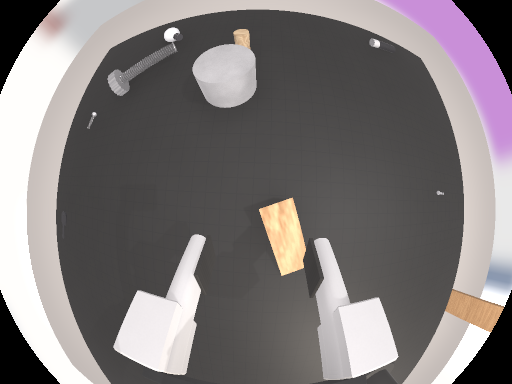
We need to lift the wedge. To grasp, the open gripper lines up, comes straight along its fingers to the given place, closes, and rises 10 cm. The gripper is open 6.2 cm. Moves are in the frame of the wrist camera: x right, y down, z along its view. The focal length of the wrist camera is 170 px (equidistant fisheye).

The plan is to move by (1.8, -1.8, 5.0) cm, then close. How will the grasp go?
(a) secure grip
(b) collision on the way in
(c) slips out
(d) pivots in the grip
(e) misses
a

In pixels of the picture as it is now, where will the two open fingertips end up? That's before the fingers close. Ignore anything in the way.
(245, 212) and (310, 214)

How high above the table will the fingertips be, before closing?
1.2 cm
